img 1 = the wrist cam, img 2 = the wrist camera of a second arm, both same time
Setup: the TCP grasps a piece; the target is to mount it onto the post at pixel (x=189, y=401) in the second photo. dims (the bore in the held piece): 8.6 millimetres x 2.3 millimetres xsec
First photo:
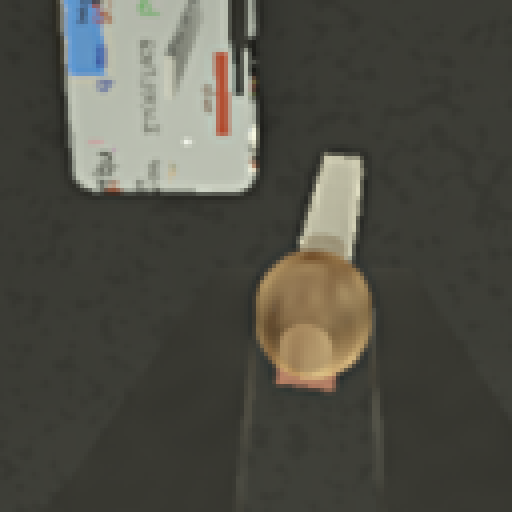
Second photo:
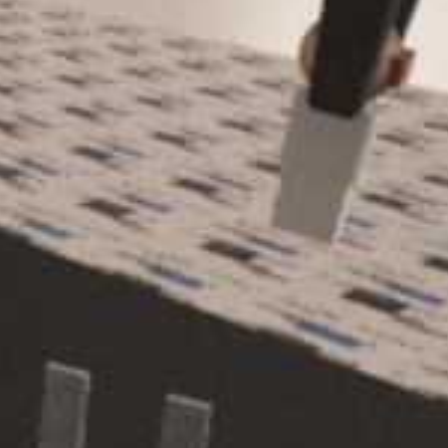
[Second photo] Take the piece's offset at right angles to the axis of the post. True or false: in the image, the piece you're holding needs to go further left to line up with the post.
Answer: True
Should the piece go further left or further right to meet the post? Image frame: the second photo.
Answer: left
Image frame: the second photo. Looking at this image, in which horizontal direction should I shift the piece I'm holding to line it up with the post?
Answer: To the left.
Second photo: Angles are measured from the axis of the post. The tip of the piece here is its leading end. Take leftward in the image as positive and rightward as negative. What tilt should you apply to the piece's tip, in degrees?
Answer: -3.4°
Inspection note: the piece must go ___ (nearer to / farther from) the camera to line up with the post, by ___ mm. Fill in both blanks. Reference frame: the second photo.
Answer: Nearer to, 25.8 mm
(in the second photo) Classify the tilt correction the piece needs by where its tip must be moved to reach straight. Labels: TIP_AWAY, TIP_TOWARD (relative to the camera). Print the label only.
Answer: TIP_TOWARD
